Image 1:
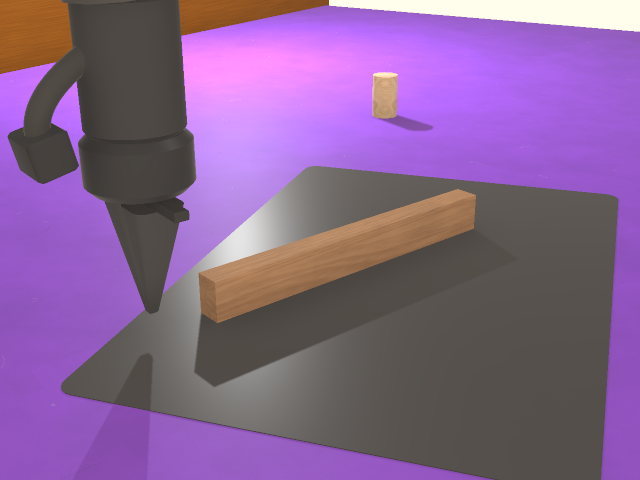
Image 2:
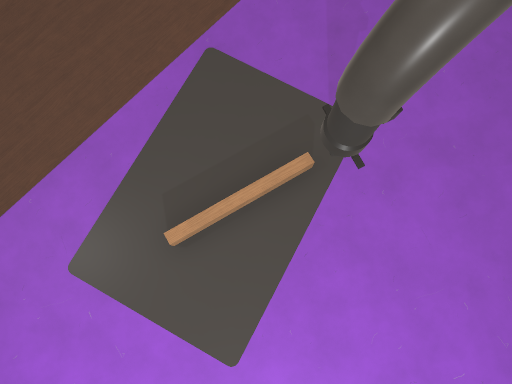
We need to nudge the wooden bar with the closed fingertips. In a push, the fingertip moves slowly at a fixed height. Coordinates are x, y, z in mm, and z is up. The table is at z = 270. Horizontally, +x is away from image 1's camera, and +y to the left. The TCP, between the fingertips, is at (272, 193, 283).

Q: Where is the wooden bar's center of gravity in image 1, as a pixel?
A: (351, 248)
